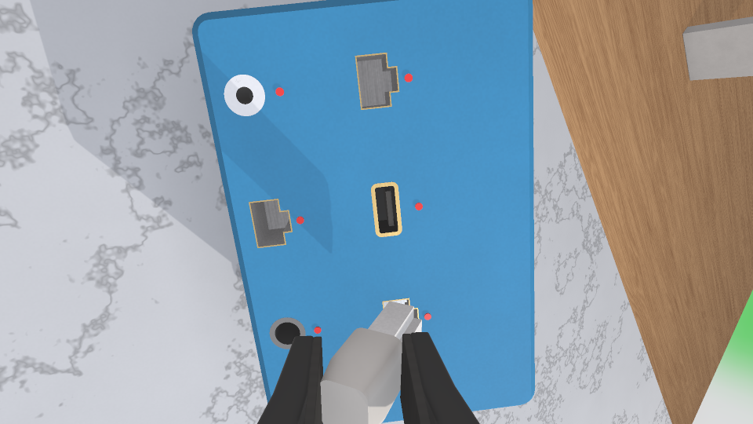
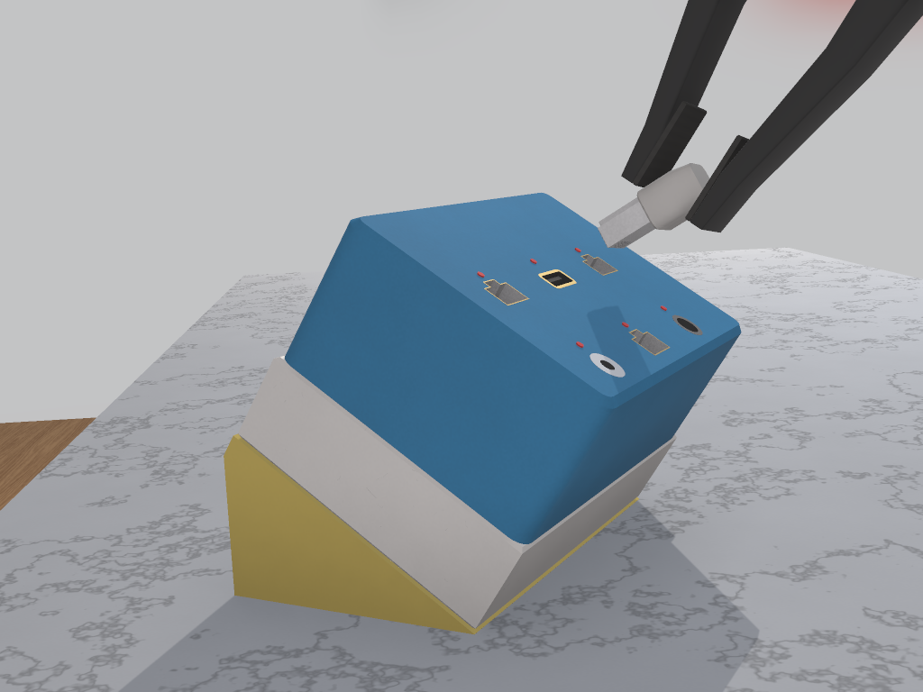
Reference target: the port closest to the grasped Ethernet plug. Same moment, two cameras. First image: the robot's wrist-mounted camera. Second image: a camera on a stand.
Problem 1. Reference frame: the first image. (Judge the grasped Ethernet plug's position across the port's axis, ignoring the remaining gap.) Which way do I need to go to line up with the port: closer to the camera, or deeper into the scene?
Deeper into the scene.
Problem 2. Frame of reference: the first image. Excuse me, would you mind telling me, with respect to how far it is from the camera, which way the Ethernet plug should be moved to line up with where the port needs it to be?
Farther from the camera
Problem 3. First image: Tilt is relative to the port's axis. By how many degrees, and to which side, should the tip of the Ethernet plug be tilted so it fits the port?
27.0° to the left
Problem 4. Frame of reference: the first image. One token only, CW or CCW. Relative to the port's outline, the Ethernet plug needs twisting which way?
CCW
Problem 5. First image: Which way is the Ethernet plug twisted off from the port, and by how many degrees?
Clockwise, 6.2°
